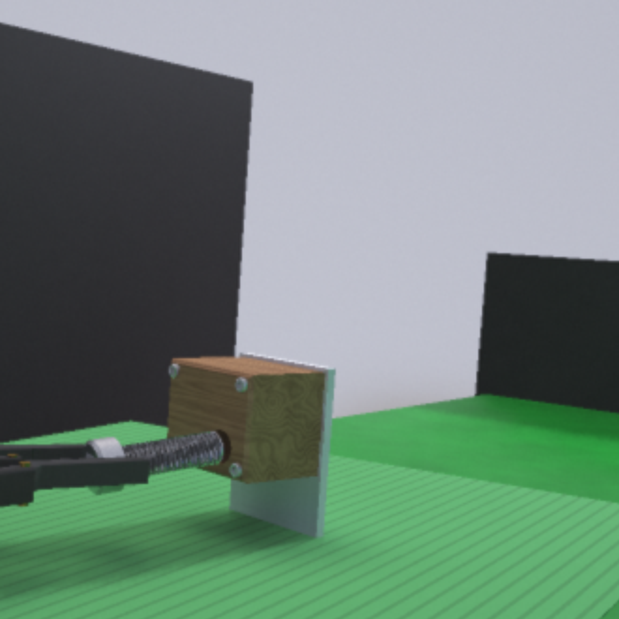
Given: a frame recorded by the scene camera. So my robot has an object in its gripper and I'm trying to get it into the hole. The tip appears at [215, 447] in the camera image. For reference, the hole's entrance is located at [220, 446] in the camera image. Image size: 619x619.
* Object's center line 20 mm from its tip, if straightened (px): [182, 450]

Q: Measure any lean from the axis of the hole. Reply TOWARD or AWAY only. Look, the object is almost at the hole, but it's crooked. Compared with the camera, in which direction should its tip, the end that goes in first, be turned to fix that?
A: AWAY
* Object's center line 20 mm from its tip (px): [178, 453]
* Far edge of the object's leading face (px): [208, 447]
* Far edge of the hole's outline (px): [209, 447]
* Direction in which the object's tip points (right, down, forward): [0.86, -0.10, 0.49]
